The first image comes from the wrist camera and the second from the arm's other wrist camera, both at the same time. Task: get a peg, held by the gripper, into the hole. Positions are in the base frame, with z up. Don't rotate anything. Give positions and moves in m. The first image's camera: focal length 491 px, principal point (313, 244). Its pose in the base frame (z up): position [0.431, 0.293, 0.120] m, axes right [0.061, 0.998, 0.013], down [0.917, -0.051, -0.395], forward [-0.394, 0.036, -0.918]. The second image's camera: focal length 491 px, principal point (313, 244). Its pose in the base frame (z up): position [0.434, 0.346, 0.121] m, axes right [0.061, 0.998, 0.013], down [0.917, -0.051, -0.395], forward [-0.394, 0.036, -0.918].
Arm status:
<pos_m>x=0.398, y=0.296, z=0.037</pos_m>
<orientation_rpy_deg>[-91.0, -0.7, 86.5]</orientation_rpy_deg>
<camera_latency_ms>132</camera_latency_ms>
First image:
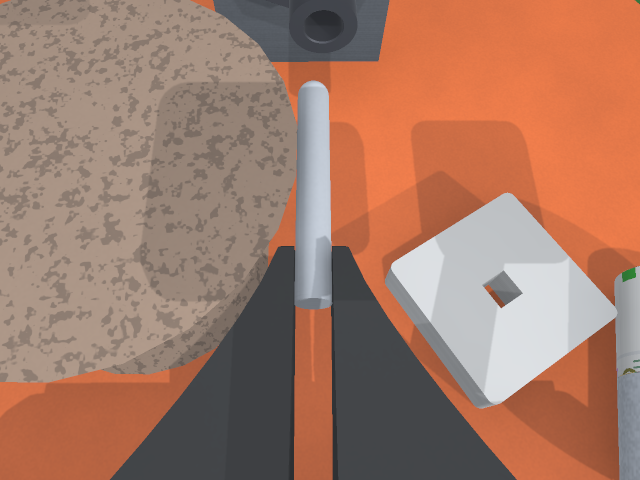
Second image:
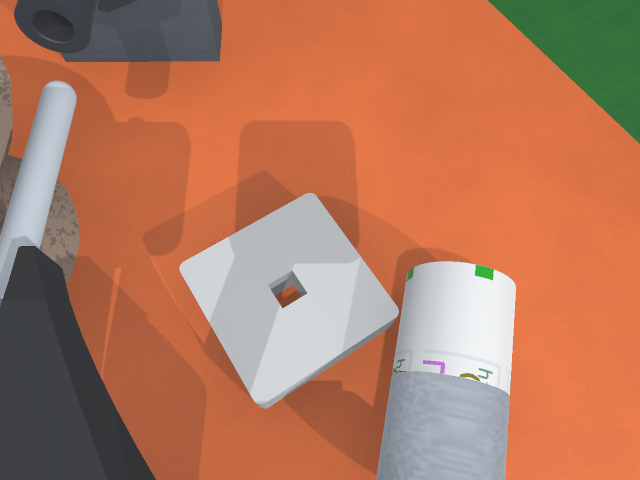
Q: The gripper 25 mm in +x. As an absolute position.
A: x=0.423, y=0.296, z=0.037
